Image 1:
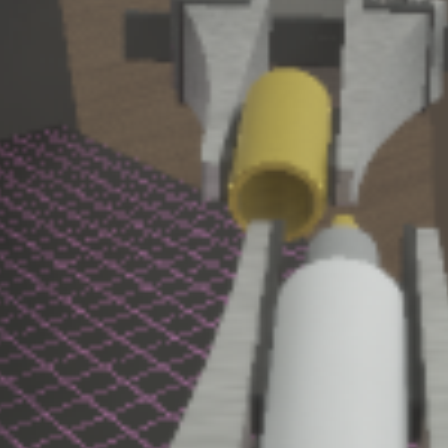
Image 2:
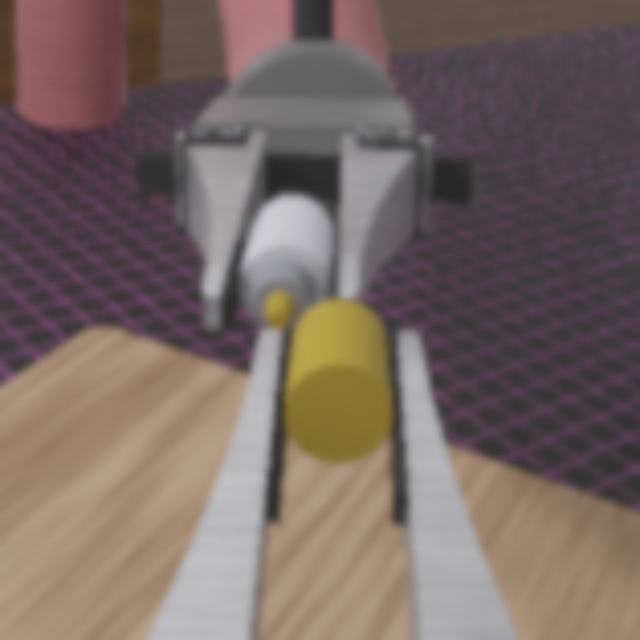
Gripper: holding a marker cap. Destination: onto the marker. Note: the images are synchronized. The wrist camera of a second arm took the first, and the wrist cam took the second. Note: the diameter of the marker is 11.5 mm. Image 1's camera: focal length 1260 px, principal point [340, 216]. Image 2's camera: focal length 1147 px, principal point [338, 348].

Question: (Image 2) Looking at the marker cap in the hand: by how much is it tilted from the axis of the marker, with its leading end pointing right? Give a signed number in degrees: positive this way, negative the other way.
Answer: 0.0
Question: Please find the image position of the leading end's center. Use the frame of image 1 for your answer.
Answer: [276, 202]
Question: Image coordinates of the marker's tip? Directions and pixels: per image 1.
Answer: [343, 223]
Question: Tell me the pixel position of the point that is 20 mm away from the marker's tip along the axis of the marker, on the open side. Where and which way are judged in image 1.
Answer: [345, 155]
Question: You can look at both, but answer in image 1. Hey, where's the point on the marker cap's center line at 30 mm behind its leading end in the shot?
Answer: [287, 110]
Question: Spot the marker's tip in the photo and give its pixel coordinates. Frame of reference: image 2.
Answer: [278, 321]
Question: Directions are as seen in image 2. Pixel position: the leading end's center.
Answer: [339, 342]
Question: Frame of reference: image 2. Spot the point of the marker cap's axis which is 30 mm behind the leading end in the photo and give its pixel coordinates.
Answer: [338, 411]
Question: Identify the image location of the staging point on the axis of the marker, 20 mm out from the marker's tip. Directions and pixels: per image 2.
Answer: [270, 361]
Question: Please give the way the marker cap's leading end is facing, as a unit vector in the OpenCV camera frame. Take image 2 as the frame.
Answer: [0.01, -0.33, 0.94]
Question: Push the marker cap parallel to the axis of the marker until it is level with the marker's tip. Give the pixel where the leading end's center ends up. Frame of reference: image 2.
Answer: [339, 329]
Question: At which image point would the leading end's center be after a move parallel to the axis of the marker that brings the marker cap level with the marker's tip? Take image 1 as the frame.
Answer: [273, 227]
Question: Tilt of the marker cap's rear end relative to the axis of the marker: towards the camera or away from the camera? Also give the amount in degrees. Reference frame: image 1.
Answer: 0.0°
